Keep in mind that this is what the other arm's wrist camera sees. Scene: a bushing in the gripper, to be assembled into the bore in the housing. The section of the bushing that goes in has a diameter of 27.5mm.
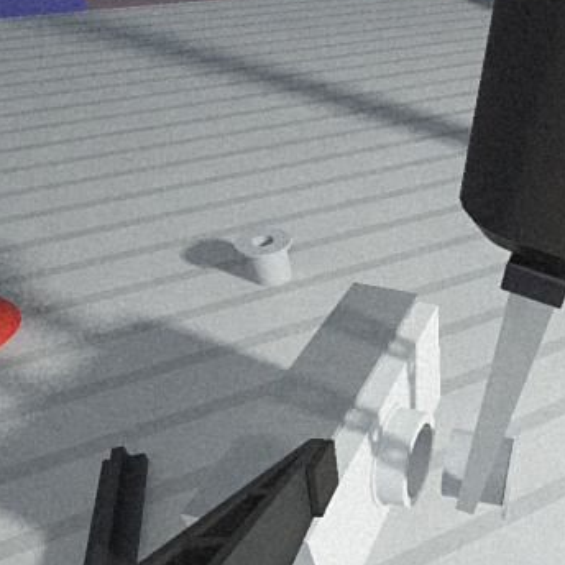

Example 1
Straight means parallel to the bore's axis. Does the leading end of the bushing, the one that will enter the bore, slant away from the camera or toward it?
toward

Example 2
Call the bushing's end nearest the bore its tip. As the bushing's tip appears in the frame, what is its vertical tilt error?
Tip tilted down

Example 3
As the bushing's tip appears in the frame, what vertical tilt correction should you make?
Tip tilted up

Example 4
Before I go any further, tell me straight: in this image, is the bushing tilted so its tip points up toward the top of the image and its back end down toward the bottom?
No

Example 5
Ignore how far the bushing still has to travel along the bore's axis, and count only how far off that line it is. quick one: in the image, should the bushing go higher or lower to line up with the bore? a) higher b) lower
b

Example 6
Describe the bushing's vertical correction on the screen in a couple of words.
Move it down
